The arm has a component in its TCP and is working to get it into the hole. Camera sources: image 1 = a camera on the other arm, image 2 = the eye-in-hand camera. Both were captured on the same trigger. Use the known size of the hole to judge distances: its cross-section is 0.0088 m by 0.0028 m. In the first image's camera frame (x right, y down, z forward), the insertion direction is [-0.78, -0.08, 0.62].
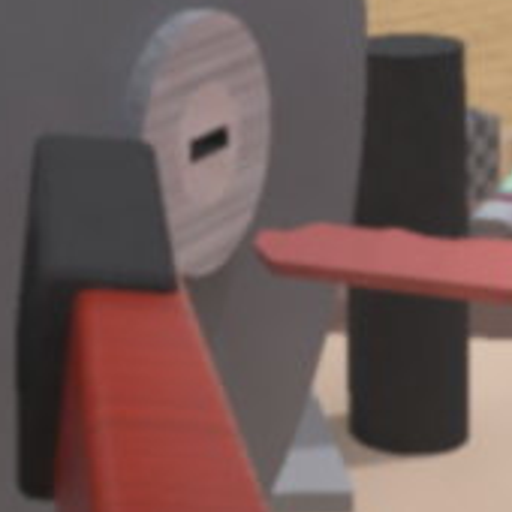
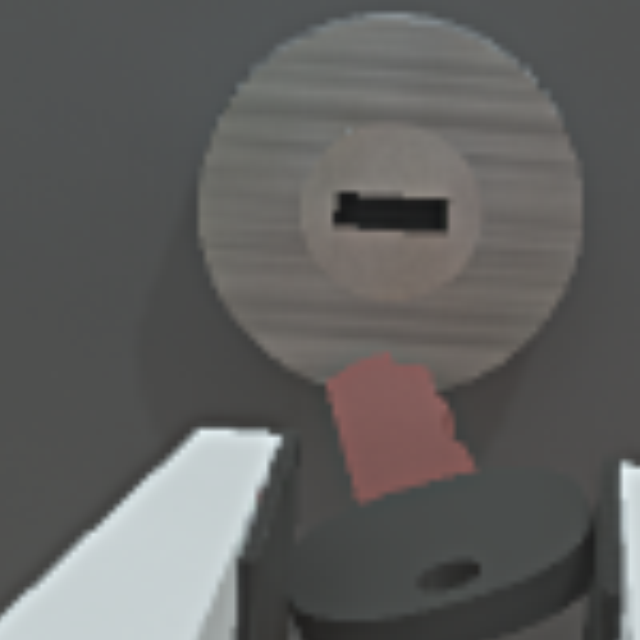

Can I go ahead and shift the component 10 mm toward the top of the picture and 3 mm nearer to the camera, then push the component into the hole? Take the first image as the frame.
No. Swing the component's rear end 2.1 degrees toward the bottom of the picture and 5.4 degrees nearer to the camera, pivoting on its leading end. Twist it 18.4 degrees clockwise, as seen from its rear end. Then make that move, and slide it straight in.
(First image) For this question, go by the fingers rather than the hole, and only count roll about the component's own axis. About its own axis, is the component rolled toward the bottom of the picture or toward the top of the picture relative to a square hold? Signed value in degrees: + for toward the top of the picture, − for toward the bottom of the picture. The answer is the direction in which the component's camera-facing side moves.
-18.5
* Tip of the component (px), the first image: (259, 243)
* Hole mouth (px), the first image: (209, 143)
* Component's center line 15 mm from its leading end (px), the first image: (393, 258)
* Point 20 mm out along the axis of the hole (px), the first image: (378, 164)
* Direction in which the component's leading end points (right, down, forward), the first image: [-0.84, -0.05, 0.54]
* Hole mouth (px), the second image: (391, 213)
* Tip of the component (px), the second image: (376, 368)
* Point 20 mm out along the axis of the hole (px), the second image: (393, 284)
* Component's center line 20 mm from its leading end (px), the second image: (406, 457)
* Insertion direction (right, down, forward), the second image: [-0.05, -0.36, 0.93]
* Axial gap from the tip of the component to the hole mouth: 6 mm
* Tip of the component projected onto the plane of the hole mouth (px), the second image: (376, 344)
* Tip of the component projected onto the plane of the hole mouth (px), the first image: (209, 235)
